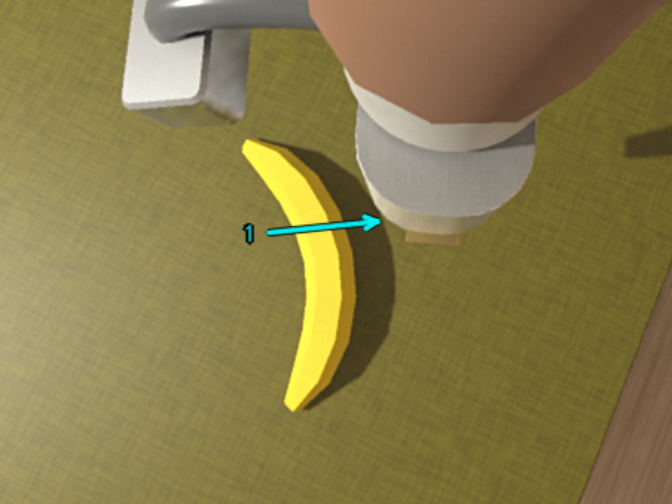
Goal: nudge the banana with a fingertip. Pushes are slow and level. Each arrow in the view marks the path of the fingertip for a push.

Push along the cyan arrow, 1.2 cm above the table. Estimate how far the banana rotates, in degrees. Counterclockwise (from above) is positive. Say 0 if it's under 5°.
-41
